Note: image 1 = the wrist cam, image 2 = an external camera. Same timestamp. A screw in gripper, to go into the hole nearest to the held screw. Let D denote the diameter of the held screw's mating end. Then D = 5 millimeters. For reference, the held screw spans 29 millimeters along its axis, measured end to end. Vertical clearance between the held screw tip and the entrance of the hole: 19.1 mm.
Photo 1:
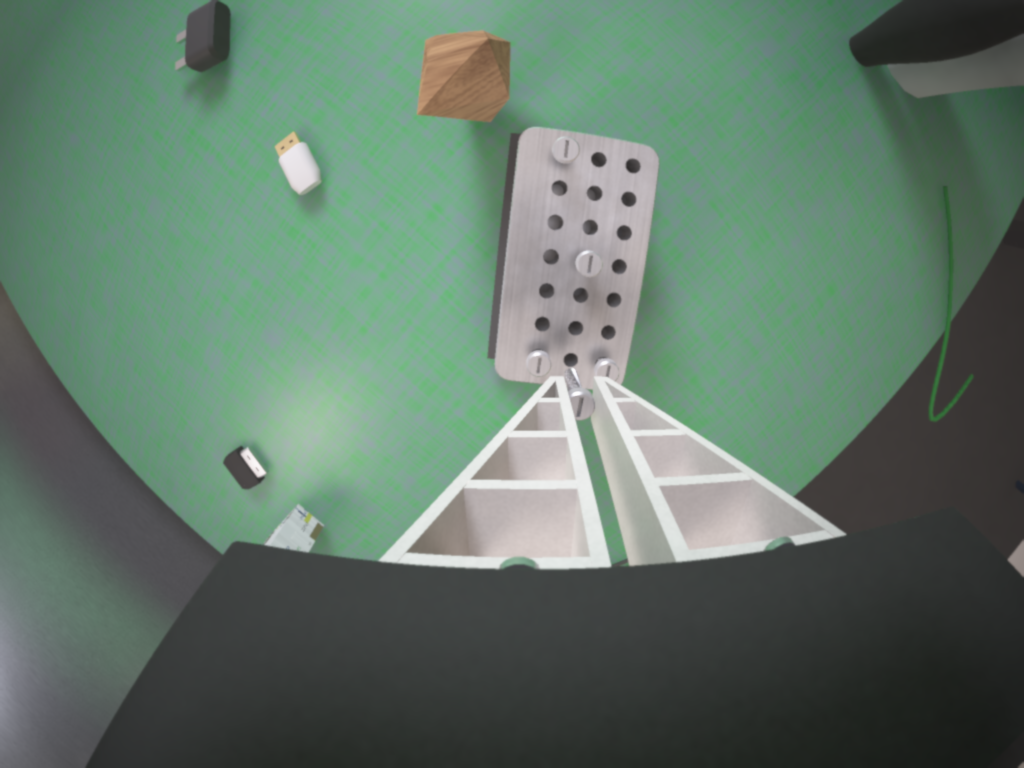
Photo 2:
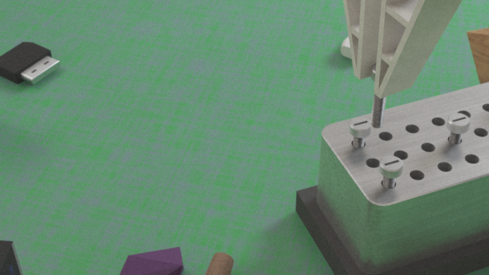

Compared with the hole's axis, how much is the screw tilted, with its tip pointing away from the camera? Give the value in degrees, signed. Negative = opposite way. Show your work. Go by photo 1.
Tip at [570, 374]
20 mm back along its center line: [576, 395]
If it were straight, that would be at [576, 395]
The difference has a component of 0.0 px away from the camera
At about 2.87 px/mm, that's 0.0 / 2.87 = 0.0 mm
Its tail end leans asin(0.0 / 20) = 0° that way
Final answer: 0
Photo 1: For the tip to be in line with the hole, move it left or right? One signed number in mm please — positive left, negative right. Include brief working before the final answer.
Tip at [570, 374], hole at [570, 360]
Gap along the axis ≈ 19.1 mm
Pushed straight in, it lands at [565, 357]
Its miss has a component of 4.1 px left
Scale that way ≈ 2.47 px/mm
Offset = 4.1 / 2.47 = 1.7 mm
Final answer: -1.7
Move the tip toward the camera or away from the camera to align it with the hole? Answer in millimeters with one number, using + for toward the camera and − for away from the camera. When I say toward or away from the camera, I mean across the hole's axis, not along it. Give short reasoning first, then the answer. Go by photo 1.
Photo 1: tip at [570, 374], hole at [570, 360]
Photo 2: tip at [376, 125], hole at [373, 163]
Let g be the gap along the axis, d the offset away from photo 1's camera, and s the offset to the right in photo 1
s ≈ -1.7 mm
In photo 1 it looks 4.9 mm out along the axis: 0.33 g + 0.94 d + 0.01 s = 4.9
In photo 2 it looks 15.6 mm out along the axis: 0.74 g - 0.57 d - 0.35 s = 15.6
Solving: g = 19.1 mm, d = -1.5 mm
Final answer: -1.5
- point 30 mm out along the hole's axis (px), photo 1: [579, 387]
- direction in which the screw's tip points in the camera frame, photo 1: [0.03, -0.37, 0.93]
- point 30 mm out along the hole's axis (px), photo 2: [380, 107]
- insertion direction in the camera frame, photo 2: [0.01, 0.75, 0.66]
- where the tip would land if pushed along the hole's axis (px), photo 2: [372, 159]
